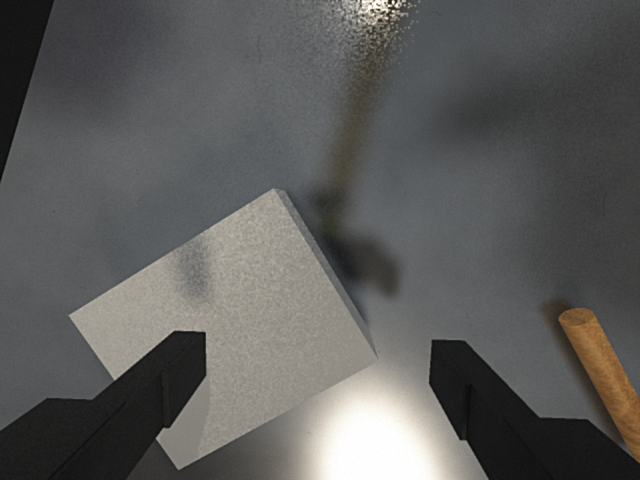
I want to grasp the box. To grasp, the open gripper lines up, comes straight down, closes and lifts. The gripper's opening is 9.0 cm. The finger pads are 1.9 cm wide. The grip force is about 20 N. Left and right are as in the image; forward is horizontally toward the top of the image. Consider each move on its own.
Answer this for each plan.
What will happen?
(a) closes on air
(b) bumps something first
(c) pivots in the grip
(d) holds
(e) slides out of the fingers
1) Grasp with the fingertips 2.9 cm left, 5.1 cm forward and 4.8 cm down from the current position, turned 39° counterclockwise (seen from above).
b
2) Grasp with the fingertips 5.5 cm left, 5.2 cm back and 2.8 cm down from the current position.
e
